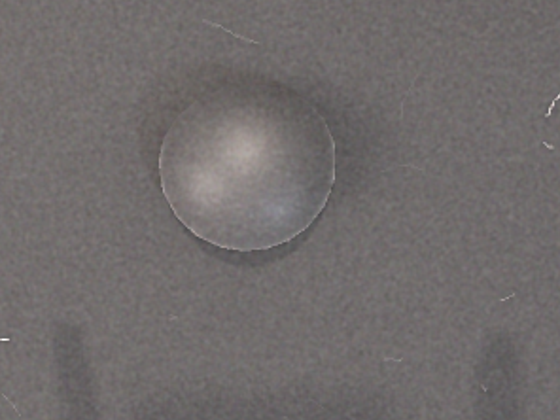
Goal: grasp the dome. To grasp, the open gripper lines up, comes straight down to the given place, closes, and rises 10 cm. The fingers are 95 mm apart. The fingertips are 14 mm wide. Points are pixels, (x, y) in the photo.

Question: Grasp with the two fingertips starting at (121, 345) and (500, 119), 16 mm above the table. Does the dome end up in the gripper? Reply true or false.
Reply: false
